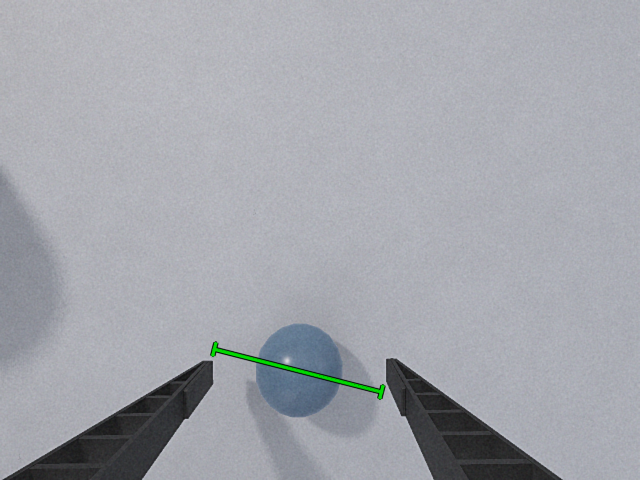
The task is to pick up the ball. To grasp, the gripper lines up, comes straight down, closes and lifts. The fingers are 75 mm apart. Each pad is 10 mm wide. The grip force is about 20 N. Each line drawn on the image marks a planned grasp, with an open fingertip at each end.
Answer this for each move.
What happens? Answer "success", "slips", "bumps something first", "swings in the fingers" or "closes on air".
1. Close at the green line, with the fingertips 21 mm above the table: success
